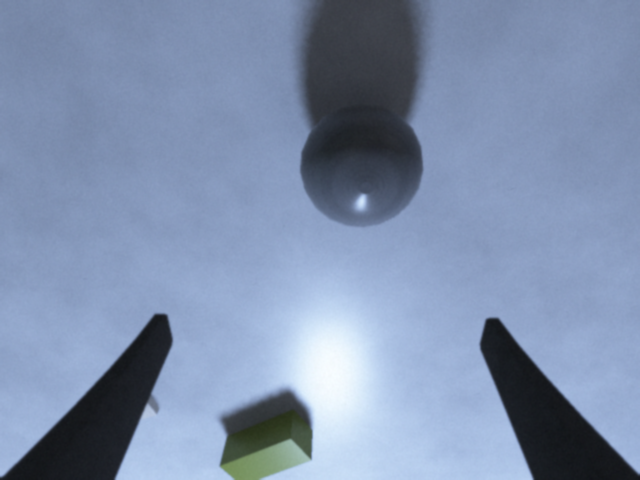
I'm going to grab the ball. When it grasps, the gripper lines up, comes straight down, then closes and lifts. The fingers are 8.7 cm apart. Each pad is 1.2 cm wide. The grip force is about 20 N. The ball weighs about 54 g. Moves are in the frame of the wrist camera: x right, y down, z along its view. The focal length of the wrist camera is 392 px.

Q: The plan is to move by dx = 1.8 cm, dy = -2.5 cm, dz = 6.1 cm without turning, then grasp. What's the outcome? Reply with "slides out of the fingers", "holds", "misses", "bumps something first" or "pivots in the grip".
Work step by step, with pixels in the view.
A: Open fingertips: (264, 237) and (465, 239)
Their height above the table: 5.3 cm
Way in: clear.
Between the pads: nothing. They close 0.4 cm short of it.
Answer: misses

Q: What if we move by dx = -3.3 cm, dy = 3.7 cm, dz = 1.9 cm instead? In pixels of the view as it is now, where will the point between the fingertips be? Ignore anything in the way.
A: (224, 428)

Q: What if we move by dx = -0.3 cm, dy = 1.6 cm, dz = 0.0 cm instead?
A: (314, 387)

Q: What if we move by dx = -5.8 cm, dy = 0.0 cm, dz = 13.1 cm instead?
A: (227, 279)

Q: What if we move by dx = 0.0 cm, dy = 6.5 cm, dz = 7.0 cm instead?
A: (324, 436)

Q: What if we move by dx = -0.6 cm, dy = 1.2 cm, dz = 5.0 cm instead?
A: (310, 329)

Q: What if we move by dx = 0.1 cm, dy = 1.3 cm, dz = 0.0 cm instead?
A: (328, 375)

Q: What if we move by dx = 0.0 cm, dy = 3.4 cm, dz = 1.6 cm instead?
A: (324, 424)

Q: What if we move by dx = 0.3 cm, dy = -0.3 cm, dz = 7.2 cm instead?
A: (330, 286)
